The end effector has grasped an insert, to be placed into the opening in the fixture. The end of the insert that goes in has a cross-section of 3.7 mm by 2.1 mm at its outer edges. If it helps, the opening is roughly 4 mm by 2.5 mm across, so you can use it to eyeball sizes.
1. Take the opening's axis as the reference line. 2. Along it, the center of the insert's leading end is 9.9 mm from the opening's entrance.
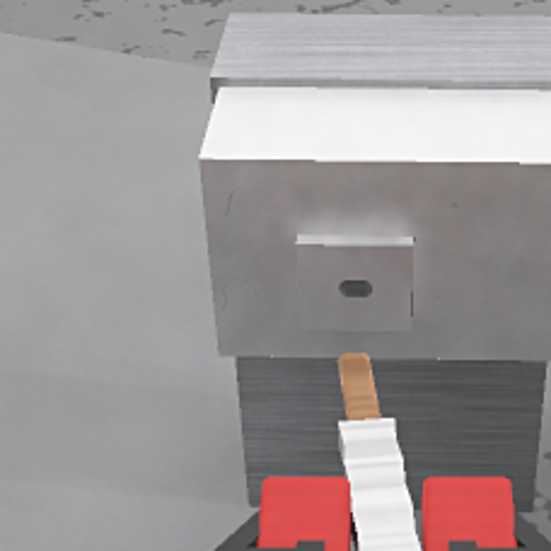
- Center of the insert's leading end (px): x=353, y=360
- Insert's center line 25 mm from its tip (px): x=379, y=505
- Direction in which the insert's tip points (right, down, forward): [-0.12, -0.63, 0.77]
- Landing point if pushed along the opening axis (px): x=357, y=312
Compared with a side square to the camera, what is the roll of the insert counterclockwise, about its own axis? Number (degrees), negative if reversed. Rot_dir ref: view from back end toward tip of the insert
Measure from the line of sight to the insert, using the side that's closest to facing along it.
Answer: -7.3
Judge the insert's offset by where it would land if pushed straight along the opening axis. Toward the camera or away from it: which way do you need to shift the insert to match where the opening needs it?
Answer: Toward
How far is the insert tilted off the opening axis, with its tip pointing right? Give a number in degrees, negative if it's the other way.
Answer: -8.4
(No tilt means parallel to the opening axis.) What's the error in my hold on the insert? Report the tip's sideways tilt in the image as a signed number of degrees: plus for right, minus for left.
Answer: -8.4°
